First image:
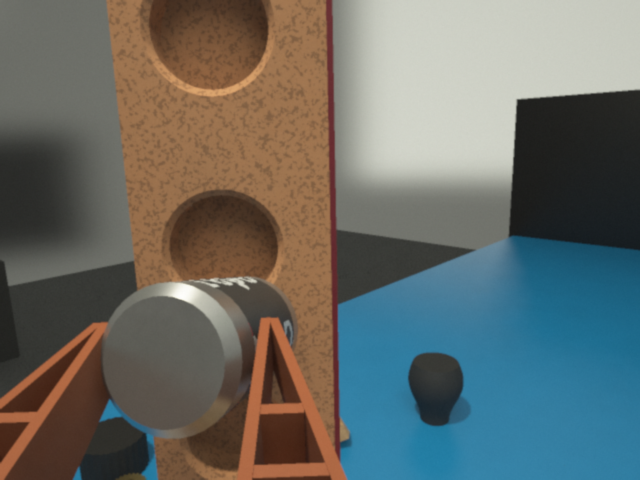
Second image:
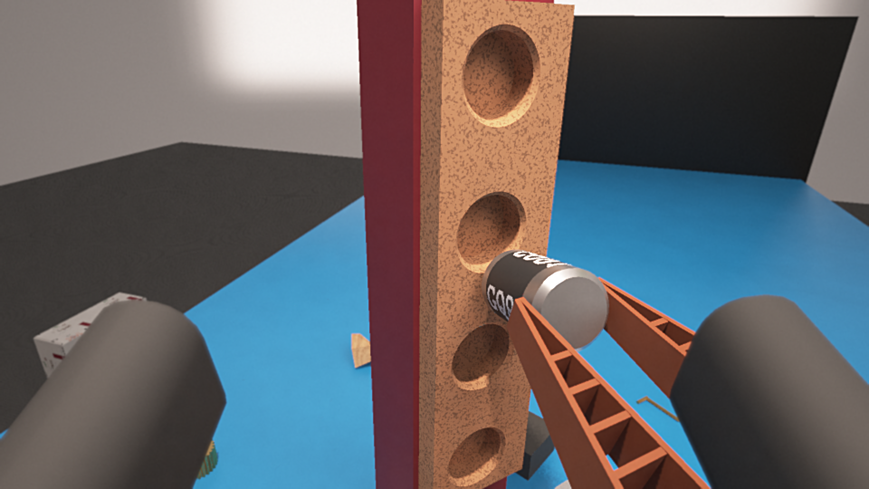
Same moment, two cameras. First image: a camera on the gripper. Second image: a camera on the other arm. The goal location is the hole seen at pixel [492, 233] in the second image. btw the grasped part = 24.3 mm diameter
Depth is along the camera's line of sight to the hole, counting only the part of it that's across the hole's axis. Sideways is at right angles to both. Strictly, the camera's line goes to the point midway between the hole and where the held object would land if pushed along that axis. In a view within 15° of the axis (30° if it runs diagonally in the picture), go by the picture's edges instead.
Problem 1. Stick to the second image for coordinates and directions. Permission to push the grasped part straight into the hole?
Not yet. Tilt the grasped part's tail end 4 degrees toward the bottom of the picture and 20 degrees to the far side, pivoting on its leading end. Move the grasped part 11.1 mm toward the top of the picture and 15.2 mm to the near side. Then push it straight in.
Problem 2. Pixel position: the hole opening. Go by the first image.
(223, 250)
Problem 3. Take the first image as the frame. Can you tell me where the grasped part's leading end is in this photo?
(250, 327)
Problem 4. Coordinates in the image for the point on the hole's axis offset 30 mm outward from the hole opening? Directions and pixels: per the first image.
(199, 287)
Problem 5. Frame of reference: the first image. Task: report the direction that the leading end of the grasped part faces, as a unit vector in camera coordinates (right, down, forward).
[0.19, 0.05, 0.98]
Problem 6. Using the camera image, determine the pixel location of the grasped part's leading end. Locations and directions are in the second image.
(512, 282)
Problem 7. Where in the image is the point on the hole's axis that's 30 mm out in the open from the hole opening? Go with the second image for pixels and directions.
(552, 266)
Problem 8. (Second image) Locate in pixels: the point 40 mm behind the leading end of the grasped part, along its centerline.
(572, 312)
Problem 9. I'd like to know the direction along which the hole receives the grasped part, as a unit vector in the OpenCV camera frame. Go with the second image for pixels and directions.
[-0.50, -0.34, 0.80]
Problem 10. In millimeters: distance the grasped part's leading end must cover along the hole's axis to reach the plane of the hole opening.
5.4 mm
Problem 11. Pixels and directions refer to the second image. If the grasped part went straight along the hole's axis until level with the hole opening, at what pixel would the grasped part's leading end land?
(502, 276)
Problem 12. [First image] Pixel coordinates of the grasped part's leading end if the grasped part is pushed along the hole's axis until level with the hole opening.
(252, 319)
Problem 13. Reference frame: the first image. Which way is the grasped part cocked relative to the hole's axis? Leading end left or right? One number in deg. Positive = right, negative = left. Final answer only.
18
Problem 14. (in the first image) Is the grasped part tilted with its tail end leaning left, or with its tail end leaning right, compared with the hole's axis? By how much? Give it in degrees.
Left, 18 degrees
